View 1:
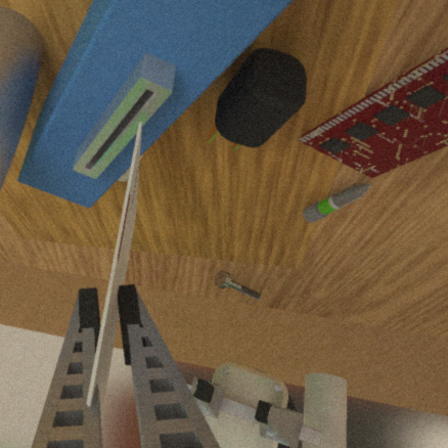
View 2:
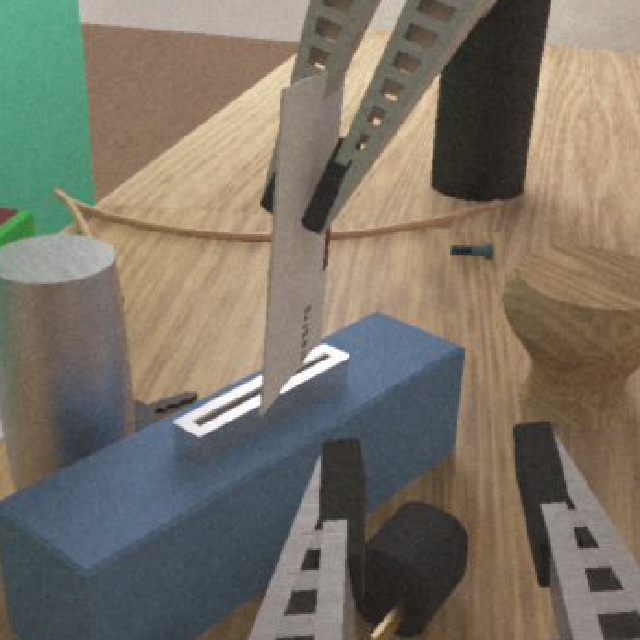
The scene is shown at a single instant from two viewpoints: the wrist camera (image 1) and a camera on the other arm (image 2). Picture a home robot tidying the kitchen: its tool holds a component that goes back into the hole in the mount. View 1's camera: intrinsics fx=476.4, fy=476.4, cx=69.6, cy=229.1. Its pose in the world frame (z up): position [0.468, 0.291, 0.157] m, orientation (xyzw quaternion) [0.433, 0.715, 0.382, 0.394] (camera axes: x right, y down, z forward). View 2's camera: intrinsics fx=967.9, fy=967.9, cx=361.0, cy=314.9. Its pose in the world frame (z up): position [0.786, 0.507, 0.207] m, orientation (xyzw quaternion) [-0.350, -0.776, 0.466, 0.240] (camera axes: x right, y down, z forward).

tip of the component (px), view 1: [137, 174]
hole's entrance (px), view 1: [114, 136]
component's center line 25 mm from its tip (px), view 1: [127, 233]
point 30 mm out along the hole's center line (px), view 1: [96, 209]
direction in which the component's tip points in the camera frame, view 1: [0.21, -0.85, 0.48]
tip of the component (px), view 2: [292, 375]
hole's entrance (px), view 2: [266, 386]
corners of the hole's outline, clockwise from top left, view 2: [194, 421], [325, 353], [331, 355], [200, 424]
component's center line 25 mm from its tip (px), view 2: [299, 295]
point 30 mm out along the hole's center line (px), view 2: [267, 297]
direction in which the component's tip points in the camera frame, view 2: [-0.10, 0.92, 0.38]
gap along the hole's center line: 9.7 mm
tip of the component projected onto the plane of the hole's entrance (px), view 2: [292, 403]
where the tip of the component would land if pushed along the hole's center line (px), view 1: [142, 151]

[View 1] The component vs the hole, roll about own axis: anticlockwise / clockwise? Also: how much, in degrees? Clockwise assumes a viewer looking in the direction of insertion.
25 degrees anticlockwise

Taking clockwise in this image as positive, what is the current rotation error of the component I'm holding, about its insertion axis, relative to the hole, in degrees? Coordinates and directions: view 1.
-25°

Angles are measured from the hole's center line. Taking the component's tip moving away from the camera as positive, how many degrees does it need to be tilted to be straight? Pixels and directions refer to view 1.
-5°

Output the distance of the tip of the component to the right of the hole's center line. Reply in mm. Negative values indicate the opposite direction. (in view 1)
+11.1

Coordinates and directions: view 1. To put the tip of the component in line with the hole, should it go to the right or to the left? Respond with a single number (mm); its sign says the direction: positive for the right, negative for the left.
-11.1

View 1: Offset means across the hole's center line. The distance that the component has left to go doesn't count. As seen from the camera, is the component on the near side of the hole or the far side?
far

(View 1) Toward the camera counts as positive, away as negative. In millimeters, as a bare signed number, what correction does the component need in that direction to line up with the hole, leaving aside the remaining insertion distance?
5.6

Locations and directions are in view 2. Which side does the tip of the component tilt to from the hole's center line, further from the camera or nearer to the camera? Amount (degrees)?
4 degrees nearer

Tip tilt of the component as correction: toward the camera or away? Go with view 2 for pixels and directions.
As correction, the tip should be tilted 4° away from the camera.
